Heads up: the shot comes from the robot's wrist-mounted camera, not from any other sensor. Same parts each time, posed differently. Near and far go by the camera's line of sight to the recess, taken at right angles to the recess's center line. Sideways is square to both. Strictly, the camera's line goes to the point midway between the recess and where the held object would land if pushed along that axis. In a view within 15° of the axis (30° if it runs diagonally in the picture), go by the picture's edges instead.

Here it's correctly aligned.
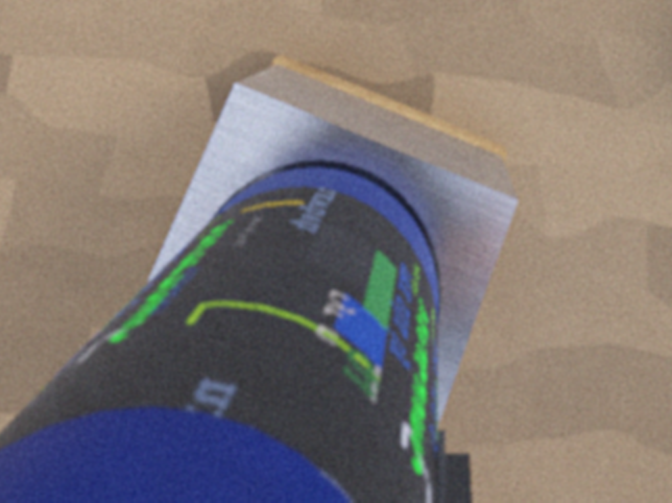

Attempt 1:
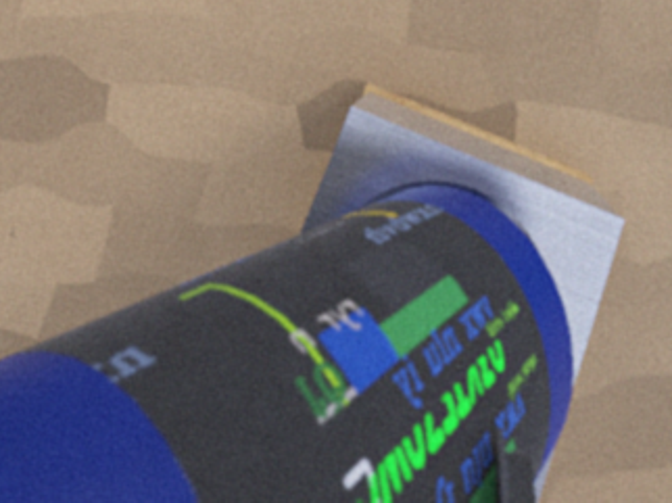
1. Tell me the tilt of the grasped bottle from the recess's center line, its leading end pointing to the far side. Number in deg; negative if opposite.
0.2
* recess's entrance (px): [430, 314]

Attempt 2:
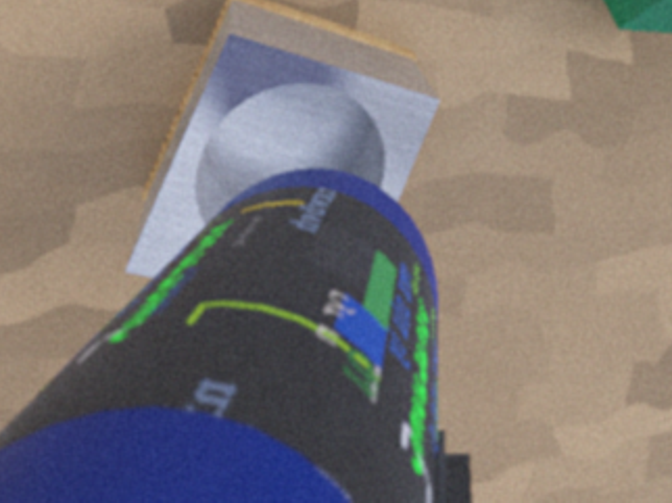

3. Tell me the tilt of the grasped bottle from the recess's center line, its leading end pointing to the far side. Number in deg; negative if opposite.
16.0
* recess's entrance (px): [294, 173]

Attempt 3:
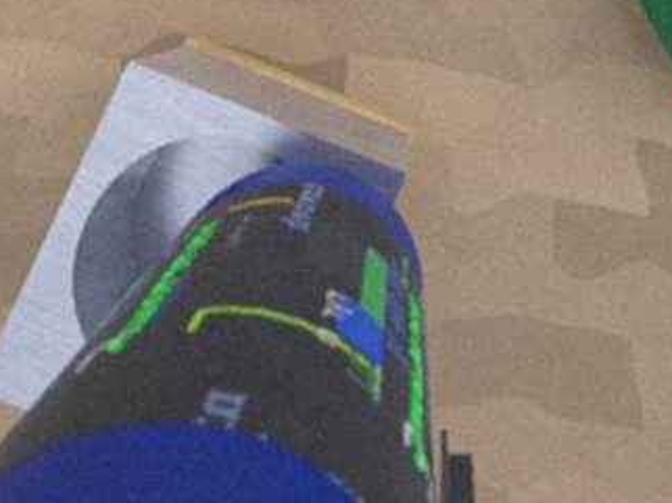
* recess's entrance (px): [202, 267]

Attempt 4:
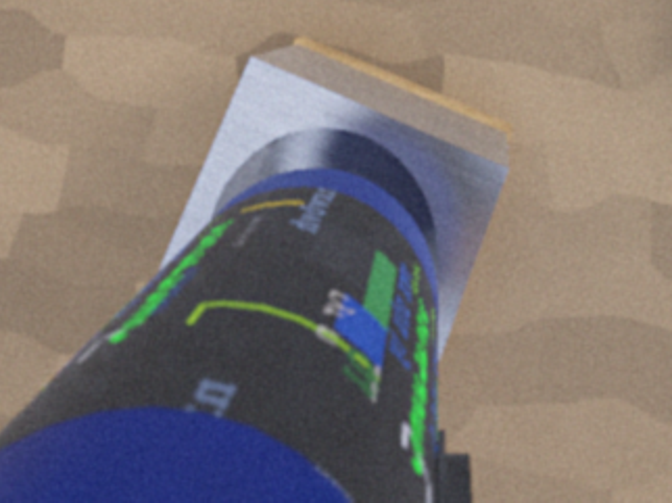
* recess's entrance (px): [320, 250]

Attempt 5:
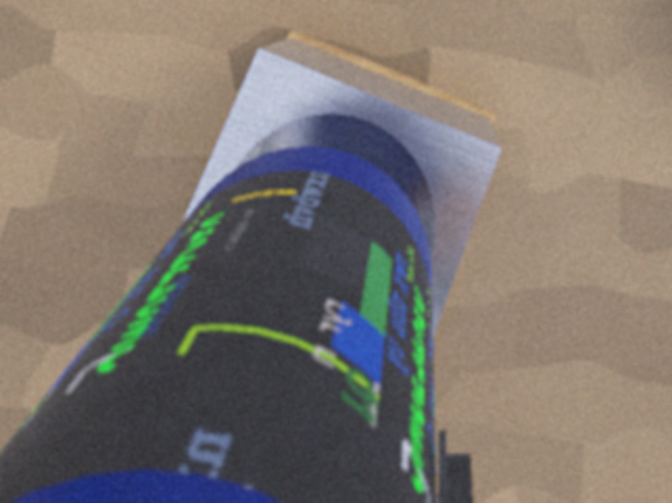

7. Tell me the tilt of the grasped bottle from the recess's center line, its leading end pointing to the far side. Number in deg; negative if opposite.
-4.9
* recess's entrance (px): [325, 228]

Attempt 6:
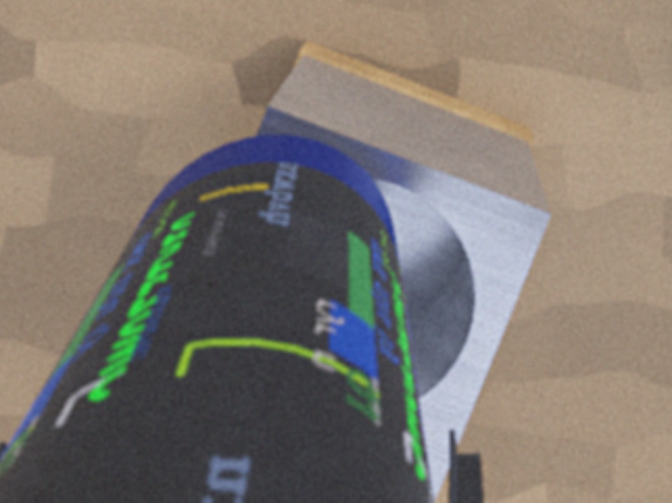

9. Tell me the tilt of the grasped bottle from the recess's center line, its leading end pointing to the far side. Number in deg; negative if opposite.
3.4
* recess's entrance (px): [352, 299]

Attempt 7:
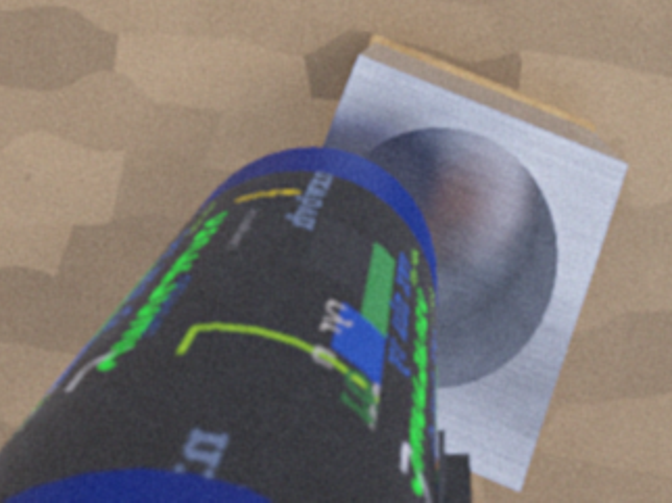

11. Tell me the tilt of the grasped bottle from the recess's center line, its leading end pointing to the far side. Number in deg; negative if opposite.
-5.5
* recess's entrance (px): [437, 253]
